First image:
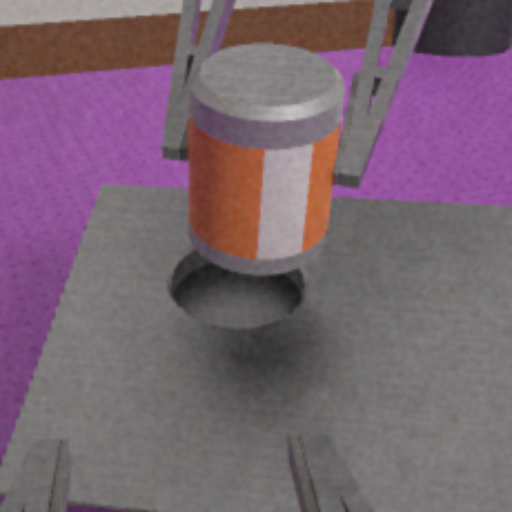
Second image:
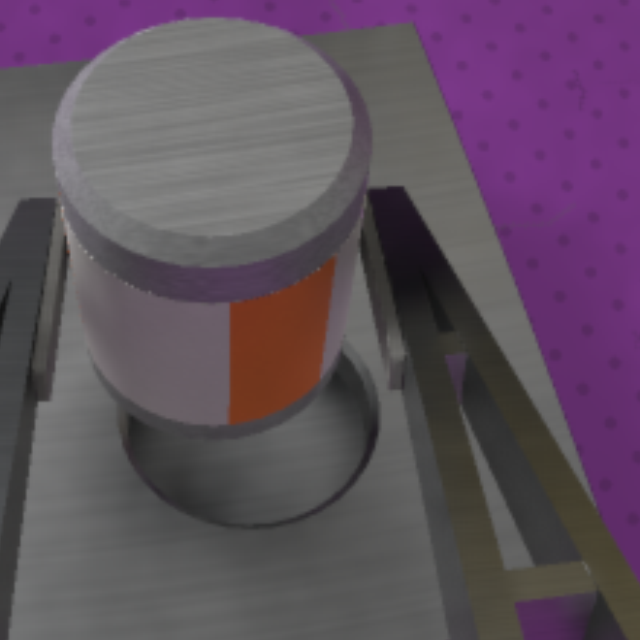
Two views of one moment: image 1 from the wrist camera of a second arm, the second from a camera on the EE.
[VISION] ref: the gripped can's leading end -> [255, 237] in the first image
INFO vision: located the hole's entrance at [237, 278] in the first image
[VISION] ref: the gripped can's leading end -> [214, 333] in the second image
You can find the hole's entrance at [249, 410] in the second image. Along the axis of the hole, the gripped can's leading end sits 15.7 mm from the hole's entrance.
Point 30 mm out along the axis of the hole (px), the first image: [238, 175]
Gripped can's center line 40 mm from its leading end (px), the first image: [266, 79]
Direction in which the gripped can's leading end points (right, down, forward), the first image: [0.03, 0.81, 0.58]
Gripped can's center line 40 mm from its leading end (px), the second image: [211, 128]
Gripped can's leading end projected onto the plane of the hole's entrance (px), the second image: [211, 392]
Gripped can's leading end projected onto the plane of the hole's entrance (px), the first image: [254, 289]
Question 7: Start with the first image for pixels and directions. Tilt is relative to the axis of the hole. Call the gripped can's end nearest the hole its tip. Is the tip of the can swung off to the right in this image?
No.
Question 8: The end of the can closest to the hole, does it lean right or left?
It leans left.
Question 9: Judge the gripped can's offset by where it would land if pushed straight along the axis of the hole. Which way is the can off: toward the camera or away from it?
Toward the camera, 3.7 mm.
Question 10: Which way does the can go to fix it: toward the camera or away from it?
Away from the camera, 3.7 mm.
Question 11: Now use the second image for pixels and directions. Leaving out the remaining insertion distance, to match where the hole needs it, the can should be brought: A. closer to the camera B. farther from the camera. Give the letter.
A
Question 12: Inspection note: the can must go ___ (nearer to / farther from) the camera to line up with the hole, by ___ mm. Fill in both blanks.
Nearer to, 2.3 mm
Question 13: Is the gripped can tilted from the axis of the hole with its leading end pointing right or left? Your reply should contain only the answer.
Right
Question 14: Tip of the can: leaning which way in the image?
Right
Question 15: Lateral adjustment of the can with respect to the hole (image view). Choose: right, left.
Right
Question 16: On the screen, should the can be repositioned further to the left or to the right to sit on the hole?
It should be repositioned further to the right.
